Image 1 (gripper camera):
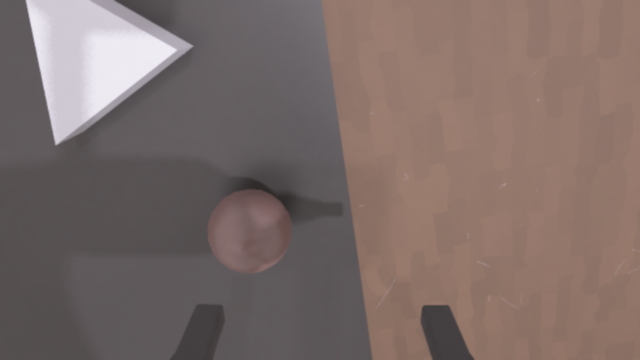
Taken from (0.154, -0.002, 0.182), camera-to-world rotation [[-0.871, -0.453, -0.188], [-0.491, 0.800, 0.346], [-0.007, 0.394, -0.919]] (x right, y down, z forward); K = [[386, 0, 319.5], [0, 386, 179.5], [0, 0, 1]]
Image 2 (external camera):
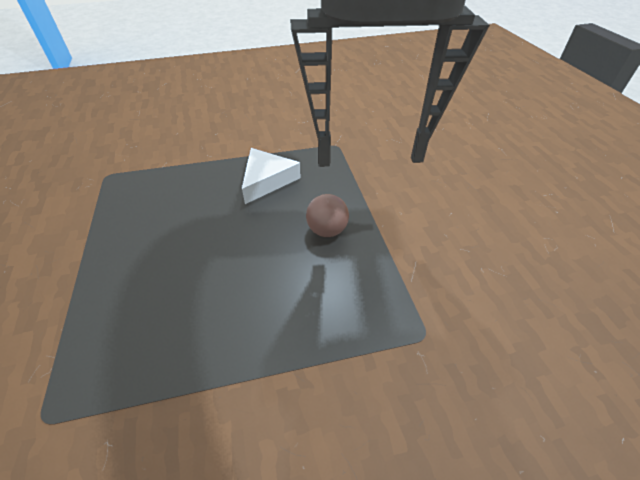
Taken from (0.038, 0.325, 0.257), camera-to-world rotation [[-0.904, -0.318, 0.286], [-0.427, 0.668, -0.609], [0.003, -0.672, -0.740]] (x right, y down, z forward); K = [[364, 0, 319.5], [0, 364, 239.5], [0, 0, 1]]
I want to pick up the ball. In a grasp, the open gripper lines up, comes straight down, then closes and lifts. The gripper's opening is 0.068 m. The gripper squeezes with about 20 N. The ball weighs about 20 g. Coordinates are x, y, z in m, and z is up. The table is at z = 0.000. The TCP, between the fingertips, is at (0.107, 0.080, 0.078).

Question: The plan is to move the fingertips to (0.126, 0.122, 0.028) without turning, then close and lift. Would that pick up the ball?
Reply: No
